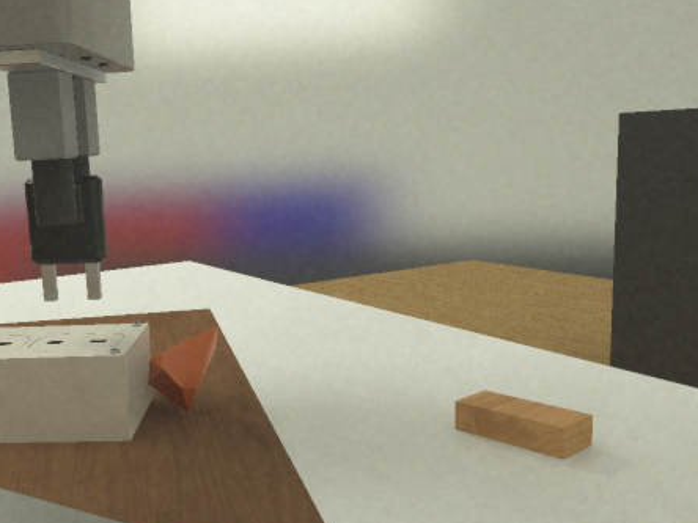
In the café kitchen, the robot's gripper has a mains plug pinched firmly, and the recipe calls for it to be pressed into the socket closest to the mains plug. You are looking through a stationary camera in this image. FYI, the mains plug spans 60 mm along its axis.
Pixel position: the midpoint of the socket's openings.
(76, 341)
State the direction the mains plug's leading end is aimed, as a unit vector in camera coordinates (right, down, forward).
[0.05, 0.98, 0.18]
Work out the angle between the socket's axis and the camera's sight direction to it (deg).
77°
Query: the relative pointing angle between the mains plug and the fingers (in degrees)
0°
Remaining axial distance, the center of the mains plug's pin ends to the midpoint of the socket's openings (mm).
21.1 mm
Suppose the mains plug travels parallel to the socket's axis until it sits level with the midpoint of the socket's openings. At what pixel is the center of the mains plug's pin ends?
(76, 341)
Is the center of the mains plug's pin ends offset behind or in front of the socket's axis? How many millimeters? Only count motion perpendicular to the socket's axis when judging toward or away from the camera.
Can't tell exactly from this view: somewhere between 9.0 mm in front and 6.0 mm behind. A closer look or another angle would help.
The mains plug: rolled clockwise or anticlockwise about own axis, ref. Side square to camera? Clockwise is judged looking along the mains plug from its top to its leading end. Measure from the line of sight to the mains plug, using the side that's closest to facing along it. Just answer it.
Clockwise
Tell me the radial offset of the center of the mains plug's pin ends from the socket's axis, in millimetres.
0.1 mm
